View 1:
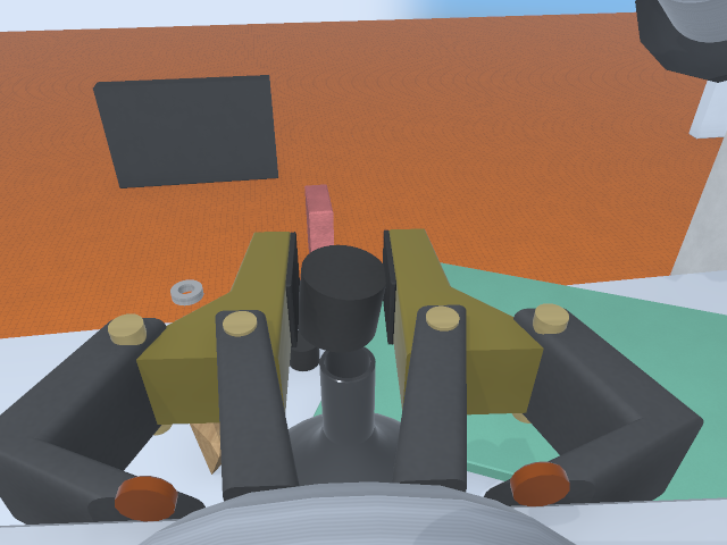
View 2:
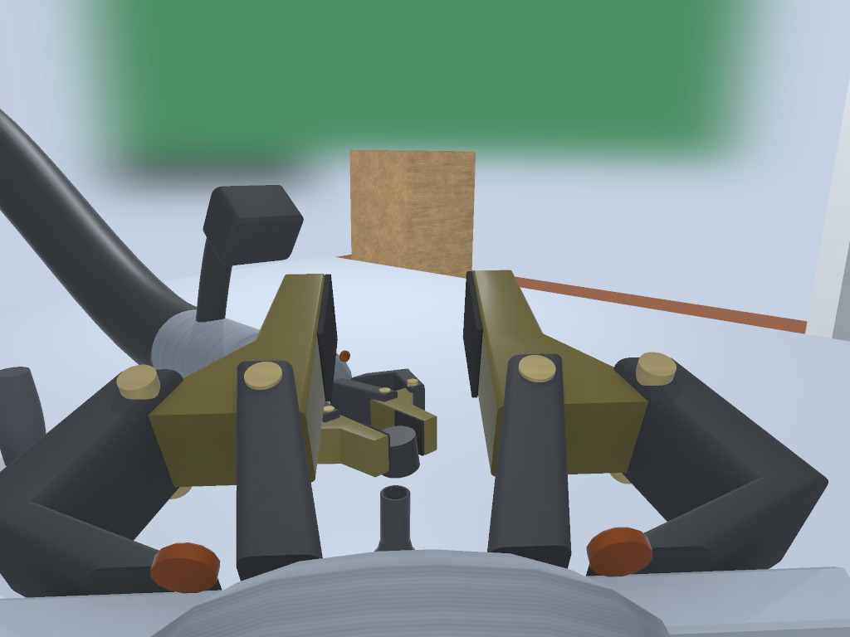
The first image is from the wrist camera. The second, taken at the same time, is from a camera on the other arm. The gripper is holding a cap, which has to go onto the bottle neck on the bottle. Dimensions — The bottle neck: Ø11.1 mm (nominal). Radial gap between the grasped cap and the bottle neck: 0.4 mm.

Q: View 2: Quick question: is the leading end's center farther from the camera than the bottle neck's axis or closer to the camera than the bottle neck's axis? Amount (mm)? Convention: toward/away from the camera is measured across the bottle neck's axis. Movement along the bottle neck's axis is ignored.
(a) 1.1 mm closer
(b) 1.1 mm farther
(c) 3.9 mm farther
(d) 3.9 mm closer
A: b
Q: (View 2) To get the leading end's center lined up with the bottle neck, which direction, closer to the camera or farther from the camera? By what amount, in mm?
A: 1.1 mm closer
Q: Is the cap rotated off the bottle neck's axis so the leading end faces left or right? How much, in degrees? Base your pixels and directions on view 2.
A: 7.9° right
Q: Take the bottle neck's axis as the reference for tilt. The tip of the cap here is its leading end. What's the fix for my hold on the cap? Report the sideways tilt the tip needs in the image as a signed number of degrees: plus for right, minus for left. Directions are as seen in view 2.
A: -7.9°
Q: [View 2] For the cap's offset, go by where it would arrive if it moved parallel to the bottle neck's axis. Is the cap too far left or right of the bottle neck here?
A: right
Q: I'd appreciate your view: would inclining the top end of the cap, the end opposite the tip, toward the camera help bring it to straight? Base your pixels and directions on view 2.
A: No
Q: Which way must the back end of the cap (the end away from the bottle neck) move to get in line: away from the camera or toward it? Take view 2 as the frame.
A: Away from the camera
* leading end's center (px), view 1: (336, 323)
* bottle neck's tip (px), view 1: (347, 361)
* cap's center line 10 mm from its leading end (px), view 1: (342, 283)
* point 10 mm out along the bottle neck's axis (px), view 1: (346, 322)
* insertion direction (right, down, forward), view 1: [0.00, 0.81, 0.59]
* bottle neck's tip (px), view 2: (395, 492)
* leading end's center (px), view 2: (399, 467)
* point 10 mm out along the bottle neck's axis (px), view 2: (395, 467)
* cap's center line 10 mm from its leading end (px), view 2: (395, 442)
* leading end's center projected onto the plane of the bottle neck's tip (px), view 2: (399, 491)
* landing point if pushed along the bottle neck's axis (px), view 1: (337, 360)
